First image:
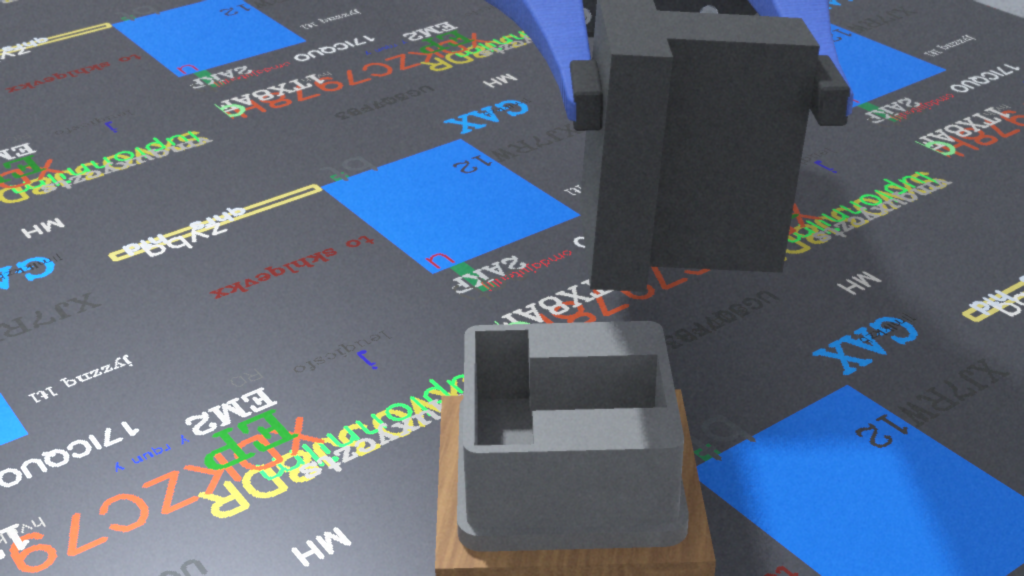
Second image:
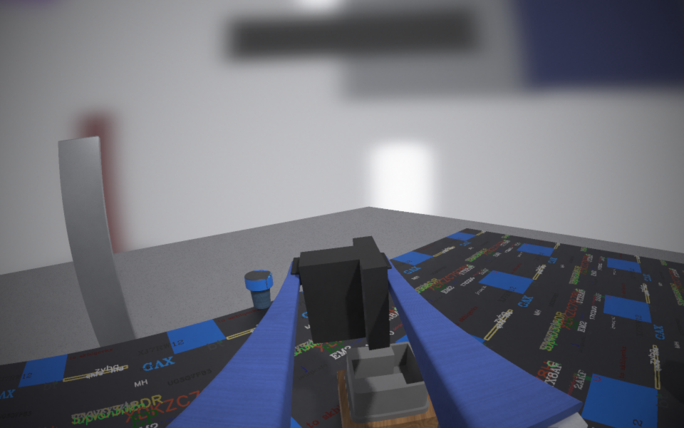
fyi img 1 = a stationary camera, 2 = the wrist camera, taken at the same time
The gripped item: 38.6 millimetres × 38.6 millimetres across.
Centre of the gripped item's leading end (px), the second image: (348, 329)
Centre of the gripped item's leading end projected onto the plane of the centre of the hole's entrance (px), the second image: (349, 372)
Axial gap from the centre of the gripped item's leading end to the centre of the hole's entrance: 31.2 mm
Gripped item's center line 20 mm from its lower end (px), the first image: (691, 156)
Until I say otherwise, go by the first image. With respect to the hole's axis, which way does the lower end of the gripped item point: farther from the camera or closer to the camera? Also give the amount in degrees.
6° closer
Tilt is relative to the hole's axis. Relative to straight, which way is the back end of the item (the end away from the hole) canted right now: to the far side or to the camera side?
Far side
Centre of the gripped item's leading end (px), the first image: (679, 248)
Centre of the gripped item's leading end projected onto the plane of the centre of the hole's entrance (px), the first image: (672, 372)
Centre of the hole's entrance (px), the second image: (385, 365)
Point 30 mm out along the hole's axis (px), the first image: (569, 263)
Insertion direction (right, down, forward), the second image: [0.04, 0.98, 0.17]
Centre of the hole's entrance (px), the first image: (568, 382)
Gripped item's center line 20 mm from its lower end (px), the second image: (344, 300)
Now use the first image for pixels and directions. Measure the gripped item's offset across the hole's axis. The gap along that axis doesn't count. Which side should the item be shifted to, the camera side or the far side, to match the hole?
The camera side, 5.0 mm.
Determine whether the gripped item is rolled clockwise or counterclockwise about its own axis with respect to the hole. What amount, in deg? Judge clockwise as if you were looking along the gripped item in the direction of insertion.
1° clockwise
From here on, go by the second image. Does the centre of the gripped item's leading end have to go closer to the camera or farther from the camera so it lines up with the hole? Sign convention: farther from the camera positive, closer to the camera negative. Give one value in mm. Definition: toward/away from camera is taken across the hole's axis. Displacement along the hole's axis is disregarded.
6.3
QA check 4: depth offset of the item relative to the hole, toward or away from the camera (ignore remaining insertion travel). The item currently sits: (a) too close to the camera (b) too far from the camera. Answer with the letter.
a
